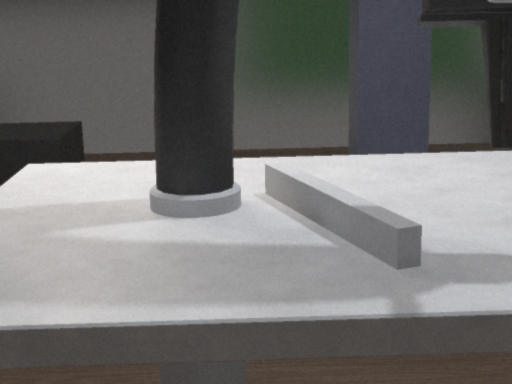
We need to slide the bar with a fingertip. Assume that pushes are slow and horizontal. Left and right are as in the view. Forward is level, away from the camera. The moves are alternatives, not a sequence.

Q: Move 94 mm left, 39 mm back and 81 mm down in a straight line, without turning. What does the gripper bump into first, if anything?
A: The bar

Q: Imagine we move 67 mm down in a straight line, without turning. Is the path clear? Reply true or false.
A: true

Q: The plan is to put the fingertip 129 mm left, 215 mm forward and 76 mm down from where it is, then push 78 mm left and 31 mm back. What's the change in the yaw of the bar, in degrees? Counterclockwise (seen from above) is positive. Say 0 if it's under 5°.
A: 20

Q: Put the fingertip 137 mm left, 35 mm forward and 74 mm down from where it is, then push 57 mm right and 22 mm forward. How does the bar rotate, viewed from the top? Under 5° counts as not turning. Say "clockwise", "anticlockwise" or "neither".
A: anticlockwise

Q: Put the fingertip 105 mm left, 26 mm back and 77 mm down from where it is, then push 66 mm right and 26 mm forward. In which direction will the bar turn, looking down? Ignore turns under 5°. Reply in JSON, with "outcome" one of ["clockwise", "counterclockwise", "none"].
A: {"outcome": "counterclockwise"}

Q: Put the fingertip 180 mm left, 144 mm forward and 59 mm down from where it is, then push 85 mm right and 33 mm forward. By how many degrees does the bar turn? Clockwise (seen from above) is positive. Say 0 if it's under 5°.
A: 28

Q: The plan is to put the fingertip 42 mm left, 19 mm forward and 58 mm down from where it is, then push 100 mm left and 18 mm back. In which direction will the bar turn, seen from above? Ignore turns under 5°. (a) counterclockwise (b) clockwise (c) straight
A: b
